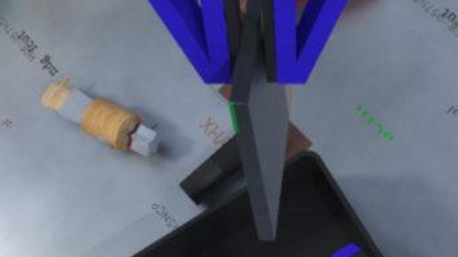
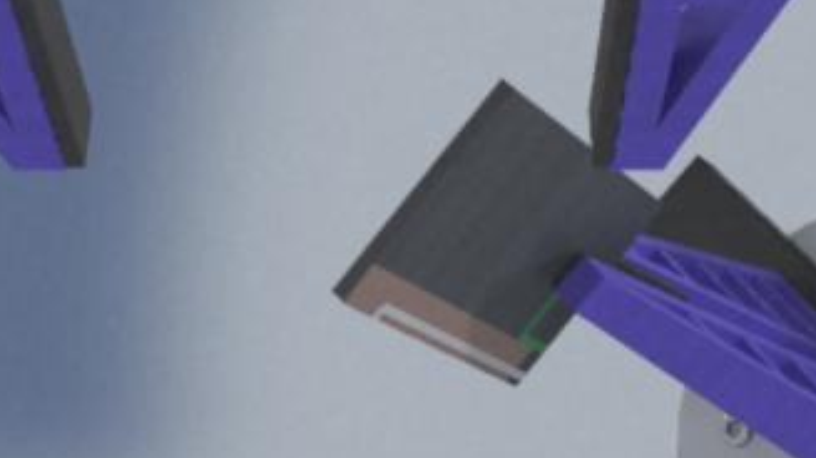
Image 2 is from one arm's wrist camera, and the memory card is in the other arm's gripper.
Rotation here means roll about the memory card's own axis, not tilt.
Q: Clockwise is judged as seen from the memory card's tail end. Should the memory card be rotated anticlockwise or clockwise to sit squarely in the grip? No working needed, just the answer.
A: anticlockwise
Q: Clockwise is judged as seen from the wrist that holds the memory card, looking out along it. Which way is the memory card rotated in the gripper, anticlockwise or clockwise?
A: clockwise
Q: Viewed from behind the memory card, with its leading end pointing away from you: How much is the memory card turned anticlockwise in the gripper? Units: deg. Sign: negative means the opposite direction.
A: -5
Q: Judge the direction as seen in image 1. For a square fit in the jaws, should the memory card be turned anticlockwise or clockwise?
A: anticlockwise
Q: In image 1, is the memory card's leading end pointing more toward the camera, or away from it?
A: away
